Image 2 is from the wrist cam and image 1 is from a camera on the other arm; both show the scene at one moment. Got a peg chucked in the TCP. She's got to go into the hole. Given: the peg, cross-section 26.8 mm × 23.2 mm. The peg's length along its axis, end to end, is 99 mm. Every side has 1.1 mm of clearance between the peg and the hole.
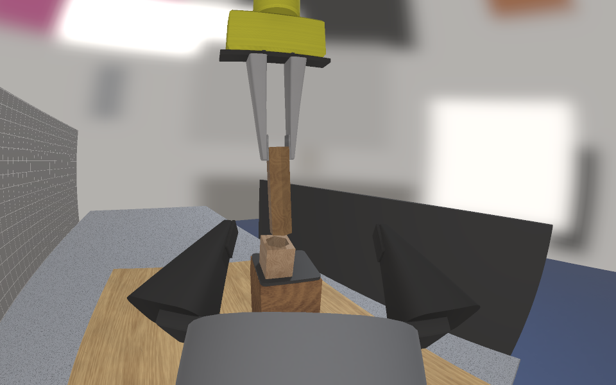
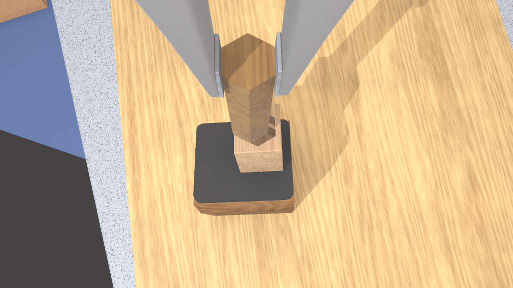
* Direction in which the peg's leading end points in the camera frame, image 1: [0.02, 0.99, 0.14]
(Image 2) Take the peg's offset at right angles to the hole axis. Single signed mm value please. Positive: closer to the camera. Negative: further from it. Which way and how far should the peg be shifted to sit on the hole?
-2
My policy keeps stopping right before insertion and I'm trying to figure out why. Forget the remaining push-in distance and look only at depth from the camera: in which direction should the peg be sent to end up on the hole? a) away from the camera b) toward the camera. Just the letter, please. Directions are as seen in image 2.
a
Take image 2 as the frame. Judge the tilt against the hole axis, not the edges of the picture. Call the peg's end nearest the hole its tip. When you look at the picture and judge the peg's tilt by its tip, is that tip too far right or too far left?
The tip is too far left.
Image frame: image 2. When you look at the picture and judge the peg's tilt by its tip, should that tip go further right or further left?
The tip should go further right.
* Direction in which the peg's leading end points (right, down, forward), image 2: [-0.01, 0.23, 0.97]
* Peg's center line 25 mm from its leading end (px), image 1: (279, 211)
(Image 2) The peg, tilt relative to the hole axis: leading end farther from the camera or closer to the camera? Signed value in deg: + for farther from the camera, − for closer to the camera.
12
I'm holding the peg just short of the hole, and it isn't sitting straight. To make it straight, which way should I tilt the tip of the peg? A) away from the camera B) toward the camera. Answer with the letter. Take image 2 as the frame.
B
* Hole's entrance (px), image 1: (277, 241)
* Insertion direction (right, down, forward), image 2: [0.08, 0.41, 0.91]
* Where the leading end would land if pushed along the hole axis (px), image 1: (280, 240)
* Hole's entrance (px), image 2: (257, 127)
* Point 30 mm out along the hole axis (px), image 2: (253, 106)
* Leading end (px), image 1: (280, 232)
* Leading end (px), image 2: (249, 124)
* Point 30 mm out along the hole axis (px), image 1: (279, 218)
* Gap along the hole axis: 11 mm
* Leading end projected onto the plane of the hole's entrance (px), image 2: (251, 131)
